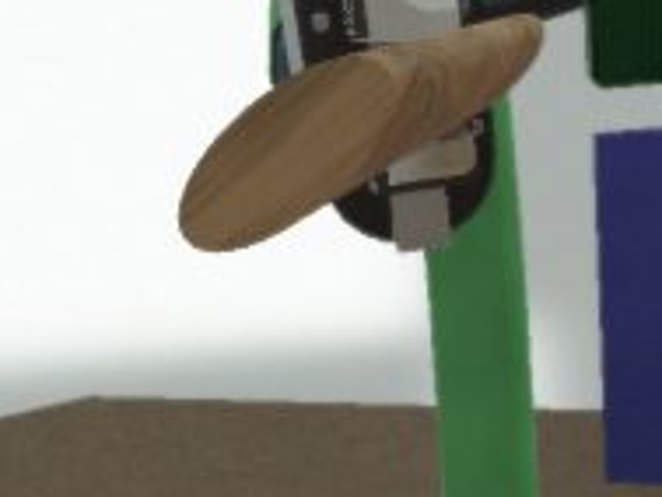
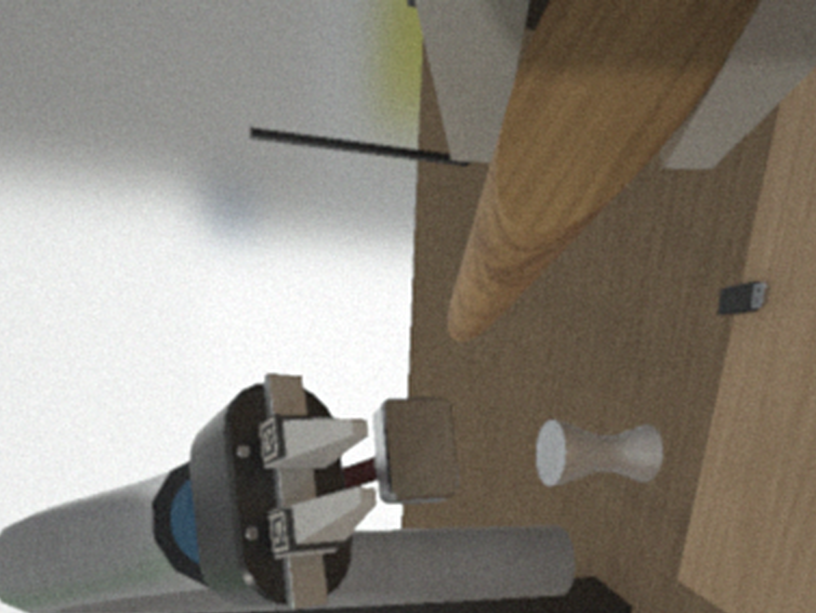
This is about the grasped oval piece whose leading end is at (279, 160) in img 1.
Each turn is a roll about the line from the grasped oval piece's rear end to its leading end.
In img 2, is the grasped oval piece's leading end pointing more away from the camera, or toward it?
Away

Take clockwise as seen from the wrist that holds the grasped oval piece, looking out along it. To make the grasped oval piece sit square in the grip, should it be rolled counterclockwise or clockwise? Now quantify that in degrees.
31 deg counterclockwise

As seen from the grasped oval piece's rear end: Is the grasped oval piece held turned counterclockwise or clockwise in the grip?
Clockwise

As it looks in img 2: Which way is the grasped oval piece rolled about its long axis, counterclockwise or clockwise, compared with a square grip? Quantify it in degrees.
31 deg clockwise
